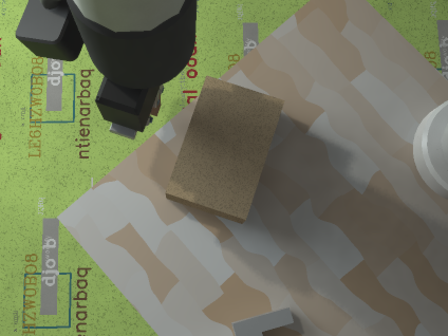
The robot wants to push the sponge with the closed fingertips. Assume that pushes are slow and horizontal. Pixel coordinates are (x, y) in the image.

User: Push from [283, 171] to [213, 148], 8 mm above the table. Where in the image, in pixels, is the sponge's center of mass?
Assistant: [224, 150]

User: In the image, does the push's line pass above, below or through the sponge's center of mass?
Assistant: Through it

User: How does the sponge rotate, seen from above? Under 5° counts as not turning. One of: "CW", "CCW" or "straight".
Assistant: straight
